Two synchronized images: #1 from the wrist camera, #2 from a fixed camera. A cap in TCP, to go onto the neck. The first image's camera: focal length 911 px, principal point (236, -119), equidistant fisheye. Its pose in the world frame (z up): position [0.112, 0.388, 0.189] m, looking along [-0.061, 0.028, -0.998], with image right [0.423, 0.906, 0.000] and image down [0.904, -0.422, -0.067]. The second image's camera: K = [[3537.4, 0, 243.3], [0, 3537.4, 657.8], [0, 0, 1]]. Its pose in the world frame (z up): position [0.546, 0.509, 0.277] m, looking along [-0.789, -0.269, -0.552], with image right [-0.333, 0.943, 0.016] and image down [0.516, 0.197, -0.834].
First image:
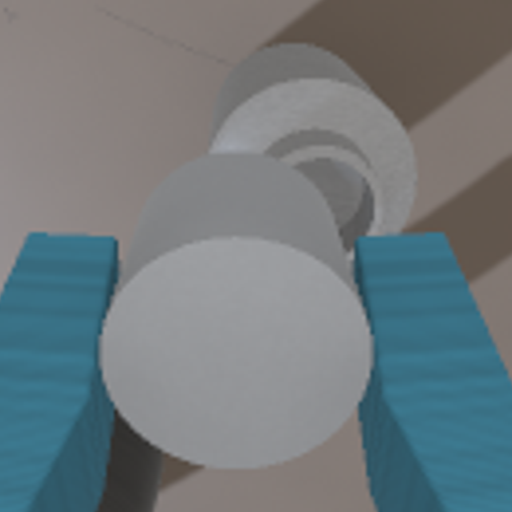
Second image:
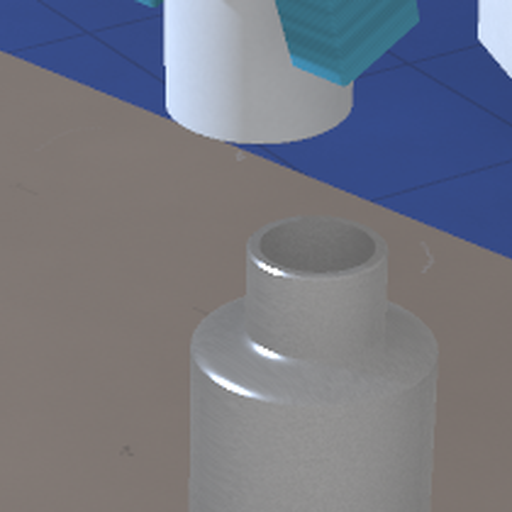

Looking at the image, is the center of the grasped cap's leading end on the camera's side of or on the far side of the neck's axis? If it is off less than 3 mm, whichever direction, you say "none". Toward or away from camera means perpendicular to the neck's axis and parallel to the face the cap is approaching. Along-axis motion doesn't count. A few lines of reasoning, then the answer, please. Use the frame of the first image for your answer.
The first image: leading end at (236, 246), neck at (320, 210)
The second image: leading end at (259, 103), neck at (317, 245)
Let g be the gap along the axis, d the offset away from the first image's camera, and s the offset to the right in the first image
s ≈ -11.3 mm
In the first image it looks 1.2 mm out along the axis: 0.3 g + 0.94 d + 0.14 s = 1.2
In the second image it looks 18.1 mm out along the axis: 0.89 g - 0.37 d - 0.25 s = 18.1
Solving: g = 16.2 mm, d = -2.2 mm
Answer: none
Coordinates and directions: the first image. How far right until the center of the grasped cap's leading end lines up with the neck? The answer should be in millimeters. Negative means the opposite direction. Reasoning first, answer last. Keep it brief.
Leading end at (236, 246), neck at (320, 210)
Gap along the axis ≈ 16.2 mm
Pushed straight on, it lands at (236, 208)
Its miss has a component of 82.5 px left
Scale that way ≈ 7.29 px/mm
Offset = 82.5 / 7.29 = 11.3 mm
Answer: 11.3
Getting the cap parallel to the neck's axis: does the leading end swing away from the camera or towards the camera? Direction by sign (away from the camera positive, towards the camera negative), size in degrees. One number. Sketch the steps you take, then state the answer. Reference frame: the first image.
Leading end at (236, 246)
30 mm back along its center line: (236, 359)
If it were straight, that would be at (236, 352)
The difference has a component of 7.1 px away from the camera
At about 9.74 px/mm, that's 7.1 / 9.74 = 0.7 mm
Its rear end leans asin(0.7 / 30) = 1° that way, so its leading end points towards the camera
Answer: 1
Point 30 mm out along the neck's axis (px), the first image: (345, 289)
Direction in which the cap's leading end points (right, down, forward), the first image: [0.00, 0.04, 1.00]
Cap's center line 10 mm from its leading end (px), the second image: (259, 32)
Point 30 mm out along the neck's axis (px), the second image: (324, 31)
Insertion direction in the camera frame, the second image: [-0.02, 0.83, 0.55]
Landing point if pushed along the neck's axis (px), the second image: (256, 216)
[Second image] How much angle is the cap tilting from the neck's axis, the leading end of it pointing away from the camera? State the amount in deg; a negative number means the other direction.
1
